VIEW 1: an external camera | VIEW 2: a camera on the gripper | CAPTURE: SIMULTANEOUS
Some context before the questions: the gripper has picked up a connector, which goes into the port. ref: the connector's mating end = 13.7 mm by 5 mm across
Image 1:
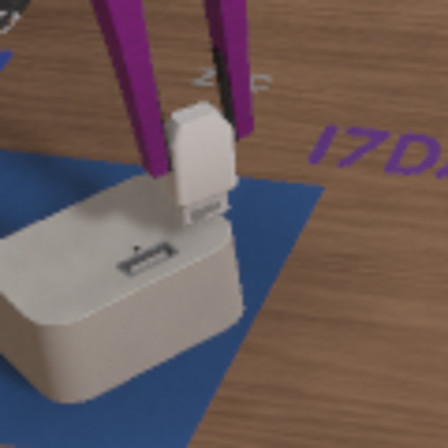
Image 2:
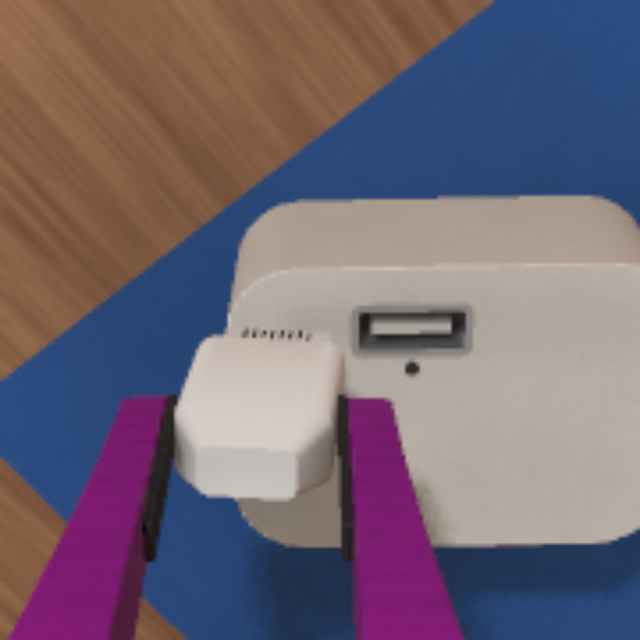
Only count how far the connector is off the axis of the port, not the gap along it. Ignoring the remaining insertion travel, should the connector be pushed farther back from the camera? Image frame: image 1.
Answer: No.

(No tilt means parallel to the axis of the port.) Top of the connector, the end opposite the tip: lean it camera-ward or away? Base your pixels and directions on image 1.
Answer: Camera-ward

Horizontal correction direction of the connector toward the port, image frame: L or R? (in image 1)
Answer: L

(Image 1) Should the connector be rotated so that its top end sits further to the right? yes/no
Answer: no
